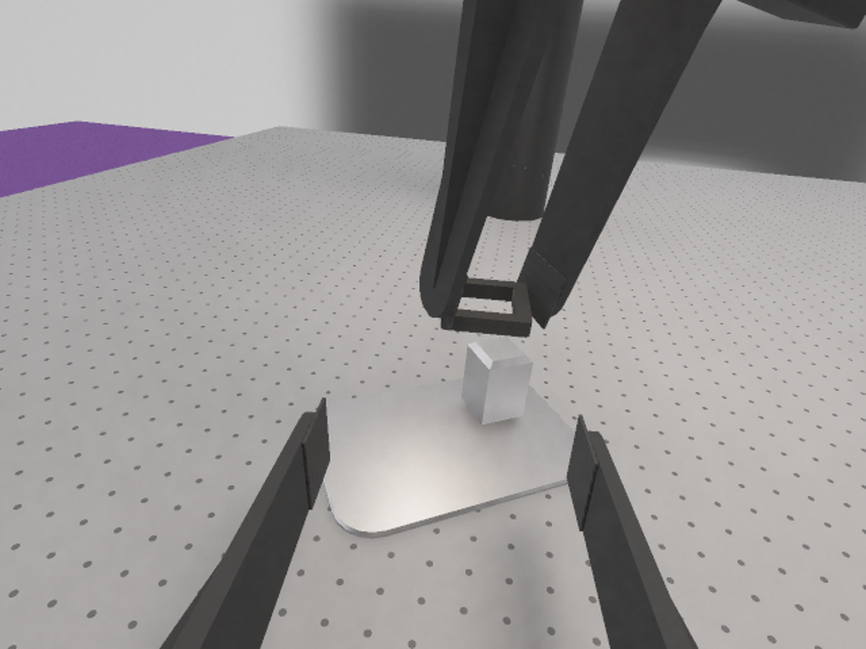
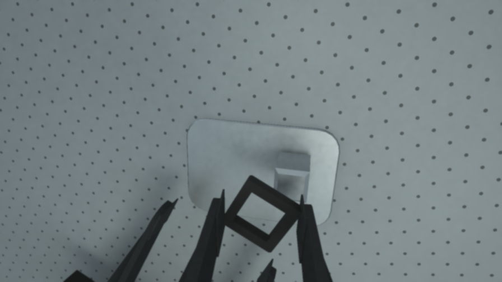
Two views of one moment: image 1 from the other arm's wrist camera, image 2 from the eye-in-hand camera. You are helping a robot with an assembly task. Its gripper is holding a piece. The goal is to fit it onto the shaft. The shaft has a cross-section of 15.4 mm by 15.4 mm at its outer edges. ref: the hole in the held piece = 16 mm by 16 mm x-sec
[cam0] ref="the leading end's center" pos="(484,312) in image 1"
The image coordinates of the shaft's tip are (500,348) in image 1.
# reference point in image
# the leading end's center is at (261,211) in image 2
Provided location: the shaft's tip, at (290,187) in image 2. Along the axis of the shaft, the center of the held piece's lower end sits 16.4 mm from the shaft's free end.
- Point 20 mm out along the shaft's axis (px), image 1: (509,291)
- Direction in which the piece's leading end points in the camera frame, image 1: [-0.05, 0.85, 0.52]
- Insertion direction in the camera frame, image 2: [0.21, -0.31, 0.93]
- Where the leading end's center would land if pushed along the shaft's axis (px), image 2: (267,192)
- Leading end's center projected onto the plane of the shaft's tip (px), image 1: (478,360)
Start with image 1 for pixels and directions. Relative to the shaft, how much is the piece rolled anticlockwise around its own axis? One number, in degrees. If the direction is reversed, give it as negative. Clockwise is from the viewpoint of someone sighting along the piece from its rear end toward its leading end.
-27
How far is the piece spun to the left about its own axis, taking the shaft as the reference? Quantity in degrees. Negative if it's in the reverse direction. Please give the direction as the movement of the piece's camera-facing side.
+27
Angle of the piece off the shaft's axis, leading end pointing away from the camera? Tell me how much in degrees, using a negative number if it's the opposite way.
+3
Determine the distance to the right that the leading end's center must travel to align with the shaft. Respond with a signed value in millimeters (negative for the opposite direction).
+6.3
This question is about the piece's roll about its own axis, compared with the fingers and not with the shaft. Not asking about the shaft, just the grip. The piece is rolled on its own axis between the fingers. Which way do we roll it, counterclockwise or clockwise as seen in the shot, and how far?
Counterclockwise, 27°
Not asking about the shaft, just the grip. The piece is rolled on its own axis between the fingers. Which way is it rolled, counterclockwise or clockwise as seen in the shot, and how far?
Clockwise, 27°
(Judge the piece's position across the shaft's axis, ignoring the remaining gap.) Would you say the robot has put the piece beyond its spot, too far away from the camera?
No
